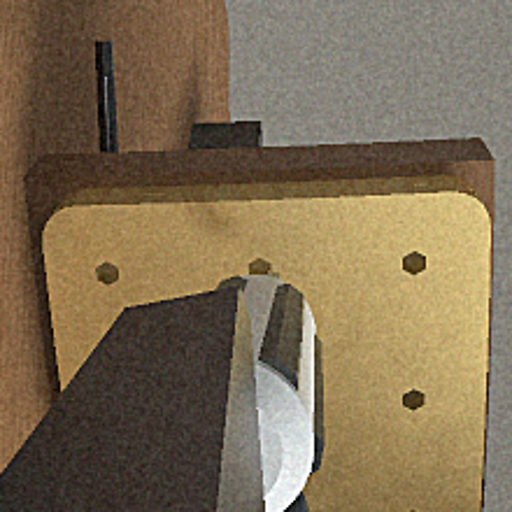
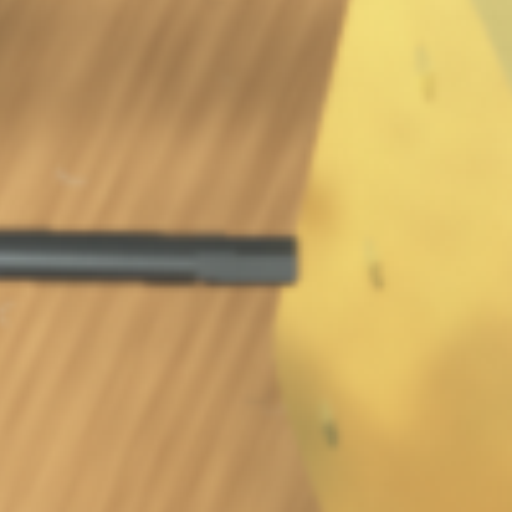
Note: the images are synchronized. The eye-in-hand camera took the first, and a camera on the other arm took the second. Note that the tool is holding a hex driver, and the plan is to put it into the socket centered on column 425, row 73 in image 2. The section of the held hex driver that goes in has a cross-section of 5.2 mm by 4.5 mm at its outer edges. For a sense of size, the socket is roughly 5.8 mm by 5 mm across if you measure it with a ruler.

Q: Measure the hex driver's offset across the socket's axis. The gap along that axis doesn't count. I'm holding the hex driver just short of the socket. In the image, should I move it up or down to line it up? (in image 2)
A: up
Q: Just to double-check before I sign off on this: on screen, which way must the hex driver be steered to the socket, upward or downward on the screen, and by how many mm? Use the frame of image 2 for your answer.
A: Upward, 15 mm
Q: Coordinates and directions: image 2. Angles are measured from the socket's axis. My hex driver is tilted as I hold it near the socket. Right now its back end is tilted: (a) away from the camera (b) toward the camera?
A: a
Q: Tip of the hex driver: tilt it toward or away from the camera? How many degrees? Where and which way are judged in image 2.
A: Away, 8.3°
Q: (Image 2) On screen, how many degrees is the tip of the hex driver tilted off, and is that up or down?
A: 12.9°, down
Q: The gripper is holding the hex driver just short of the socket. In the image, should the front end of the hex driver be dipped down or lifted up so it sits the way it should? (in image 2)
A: up
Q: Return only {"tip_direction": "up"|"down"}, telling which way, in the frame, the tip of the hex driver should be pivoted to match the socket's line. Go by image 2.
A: {"tip_direction": "up"}
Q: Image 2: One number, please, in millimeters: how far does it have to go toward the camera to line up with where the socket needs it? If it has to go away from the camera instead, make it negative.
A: +27 mm
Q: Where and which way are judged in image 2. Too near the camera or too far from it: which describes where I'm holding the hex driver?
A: Too far from it.
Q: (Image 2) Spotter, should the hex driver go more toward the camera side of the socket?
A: Yes
